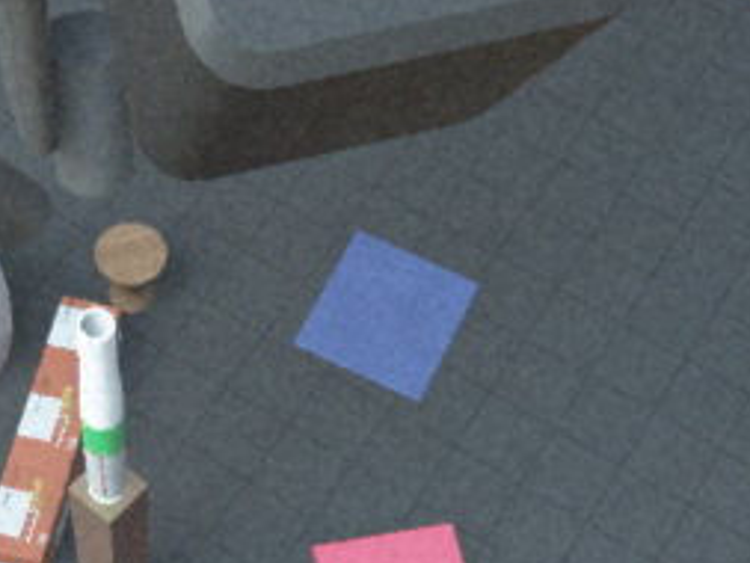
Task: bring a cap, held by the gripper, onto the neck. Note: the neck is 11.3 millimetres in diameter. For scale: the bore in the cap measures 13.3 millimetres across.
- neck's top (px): (95, 324)
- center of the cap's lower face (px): (95, 170)
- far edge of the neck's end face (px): (94, 308)
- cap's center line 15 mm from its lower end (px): (90, 107)
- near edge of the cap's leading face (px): (97, 198)
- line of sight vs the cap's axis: 50.7 degrees
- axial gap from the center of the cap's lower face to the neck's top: 70.0 mm
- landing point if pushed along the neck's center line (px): (107, 357)
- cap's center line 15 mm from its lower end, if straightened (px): (92, 114)
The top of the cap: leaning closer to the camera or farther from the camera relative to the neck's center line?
farther
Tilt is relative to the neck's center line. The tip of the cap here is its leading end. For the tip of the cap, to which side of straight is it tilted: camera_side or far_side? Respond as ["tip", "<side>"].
["tip", "camera_side"]
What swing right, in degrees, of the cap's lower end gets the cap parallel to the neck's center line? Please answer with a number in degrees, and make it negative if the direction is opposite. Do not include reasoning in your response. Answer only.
-1.5
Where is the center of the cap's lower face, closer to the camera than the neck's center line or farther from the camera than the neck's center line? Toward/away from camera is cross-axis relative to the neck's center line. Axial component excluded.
closer
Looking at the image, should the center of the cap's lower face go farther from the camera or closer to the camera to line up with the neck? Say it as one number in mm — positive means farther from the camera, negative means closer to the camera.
11.2
